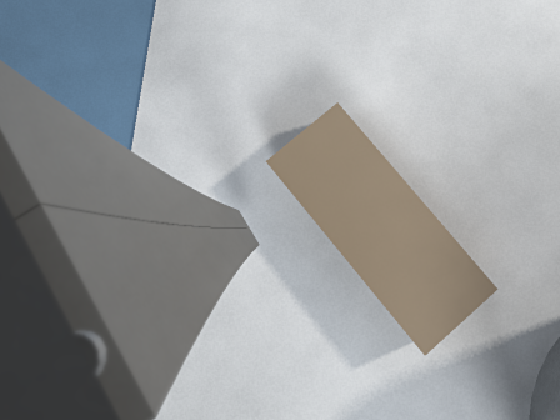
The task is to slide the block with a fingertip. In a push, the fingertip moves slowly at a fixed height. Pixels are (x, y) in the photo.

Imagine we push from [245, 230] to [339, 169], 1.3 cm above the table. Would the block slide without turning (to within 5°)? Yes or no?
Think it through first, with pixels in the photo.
In the photo, it goes mostly right.
The center of mass is at [379, 223].
The push's line passes above the center of mass.
Pushing right, above the center of mass, turns it clockwise.
Answer: No
